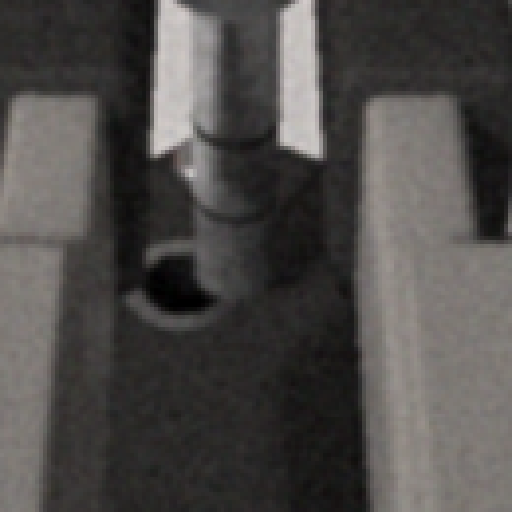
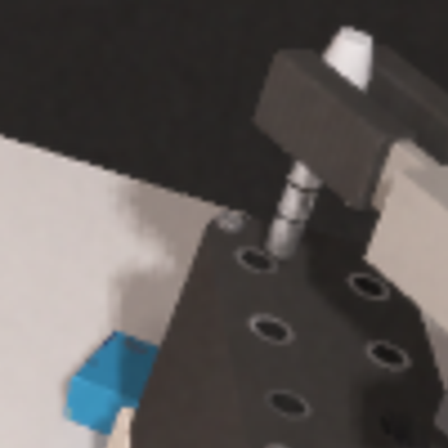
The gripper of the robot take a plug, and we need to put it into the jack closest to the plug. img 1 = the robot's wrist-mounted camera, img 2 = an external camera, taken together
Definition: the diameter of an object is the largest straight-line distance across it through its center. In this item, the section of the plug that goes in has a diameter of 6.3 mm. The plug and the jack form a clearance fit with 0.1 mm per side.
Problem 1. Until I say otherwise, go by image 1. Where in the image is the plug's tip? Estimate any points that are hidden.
(236, 277)
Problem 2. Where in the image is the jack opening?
(182, 284)
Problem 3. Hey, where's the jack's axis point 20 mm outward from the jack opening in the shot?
(176, 104)
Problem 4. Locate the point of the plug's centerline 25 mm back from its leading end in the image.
(236, 30)
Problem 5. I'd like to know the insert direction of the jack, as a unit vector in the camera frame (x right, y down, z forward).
[0.00, 0.81, 0.59]
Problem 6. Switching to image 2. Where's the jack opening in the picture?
(256, 261)
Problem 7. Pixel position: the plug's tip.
(278, 253)
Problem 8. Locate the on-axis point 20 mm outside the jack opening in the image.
(288, 180)
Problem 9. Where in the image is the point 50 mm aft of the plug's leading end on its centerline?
(355, 39)
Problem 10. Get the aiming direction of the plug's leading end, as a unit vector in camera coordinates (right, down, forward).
[-0.24, 0.85, 0.46]
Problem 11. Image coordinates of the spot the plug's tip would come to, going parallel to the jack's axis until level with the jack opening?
(275, 262)
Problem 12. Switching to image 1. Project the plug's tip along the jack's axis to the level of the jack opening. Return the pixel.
(236, 294)
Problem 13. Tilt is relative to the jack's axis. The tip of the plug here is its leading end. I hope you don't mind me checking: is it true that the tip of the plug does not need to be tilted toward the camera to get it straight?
Yes
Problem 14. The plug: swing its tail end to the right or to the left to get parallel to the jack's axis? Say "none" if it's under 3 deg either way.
none
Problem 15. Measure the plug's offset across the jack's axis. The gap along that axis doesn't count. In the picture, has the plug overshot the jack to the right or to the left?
It has overshot to the right.
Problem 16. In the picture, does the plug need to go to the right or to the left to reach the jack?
It needs to go to the left.
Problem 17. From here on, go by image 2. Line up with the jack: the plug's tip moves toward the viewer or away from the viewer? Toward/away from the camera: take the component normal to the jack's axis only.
Toward
